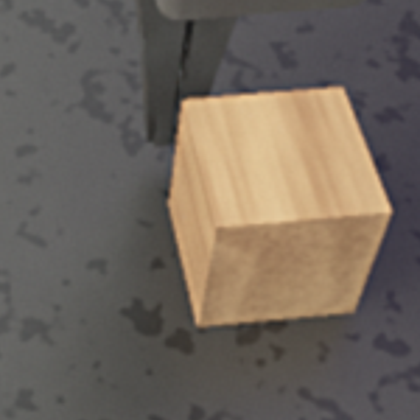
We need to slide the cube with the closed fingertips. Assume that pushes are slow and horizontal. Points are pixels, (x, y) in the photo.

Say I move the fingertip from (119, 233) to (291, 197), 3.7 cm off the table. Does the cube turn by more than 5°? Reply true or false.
true
